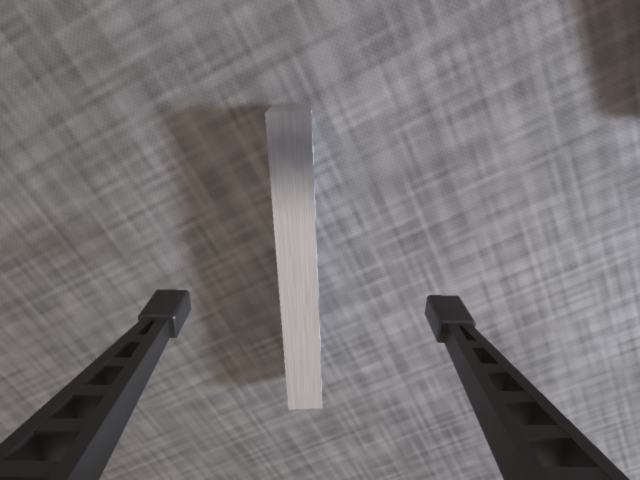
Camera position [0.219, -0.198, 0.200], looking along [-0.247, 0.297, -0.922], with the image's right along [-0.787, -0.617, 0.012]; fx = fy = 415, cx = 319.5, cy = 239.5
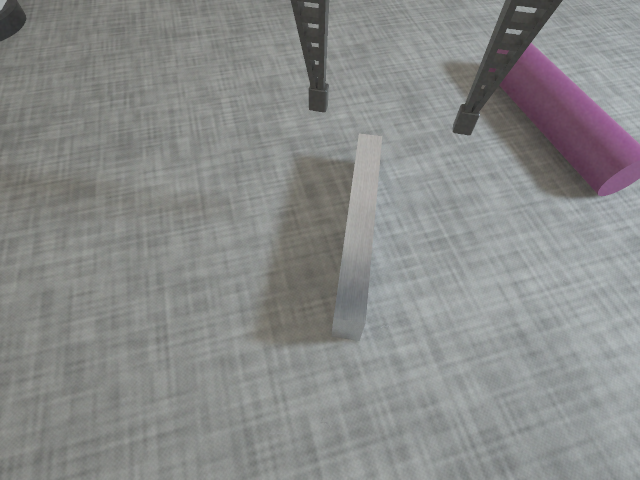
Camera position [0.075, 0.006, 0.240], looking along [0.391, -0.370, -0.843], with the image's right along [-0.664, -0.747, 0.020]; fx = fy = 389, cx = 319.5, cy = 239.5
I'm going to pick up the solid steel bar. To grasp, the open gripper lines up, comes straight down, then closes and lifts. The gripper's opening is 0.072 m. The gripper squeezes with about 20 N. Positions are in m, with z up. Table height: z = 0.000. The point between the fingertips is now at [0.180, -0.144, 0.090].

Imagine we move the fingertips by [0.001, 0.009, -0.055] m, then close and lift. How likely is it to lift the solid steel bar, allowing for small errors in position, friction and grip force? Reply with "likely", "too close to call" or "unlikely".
unlikely

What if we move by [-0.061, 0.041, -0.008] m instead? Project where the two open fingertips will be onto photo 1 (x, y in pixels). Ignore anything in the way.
[276, 444] and [460, 446]

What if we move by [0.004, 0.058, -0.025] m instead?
[122, 361] and [302, 364]

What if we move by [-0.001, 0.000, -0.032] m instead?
[216, 257] and [406, 261]

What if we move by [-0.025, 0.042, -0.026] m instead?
[207, 369] and [382, 372]

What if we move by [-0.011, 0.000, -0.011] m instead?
[229, 301] and [441, 305]

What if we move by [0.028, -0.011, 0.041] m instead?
[33, 293] and [410, 301]

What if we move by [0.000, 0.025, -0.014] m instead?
[165, 327] and [367, 331]
